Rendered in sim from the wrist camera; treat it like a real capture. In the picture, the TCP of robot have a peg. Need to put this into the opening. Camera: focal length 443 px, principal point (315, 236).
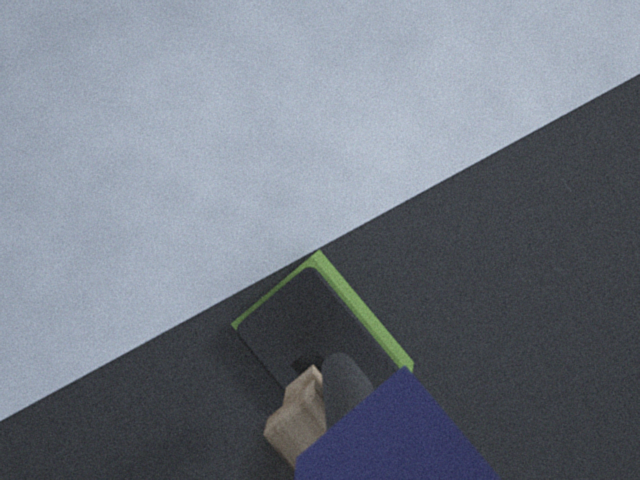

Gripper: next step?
It's lined up and straight, so guide it straight in.
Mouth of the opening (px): (311, 366)
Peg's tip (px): (310, 389)
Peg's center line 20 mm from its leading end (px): (310, 411)
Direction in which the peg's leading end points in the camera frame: [-0.01, 0.04, 1.00]
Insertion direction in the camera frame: [-0.01, 0.04, 1.00]
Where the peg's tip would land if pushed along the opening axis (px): (310, 366)
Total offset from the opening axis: 0.0 mm
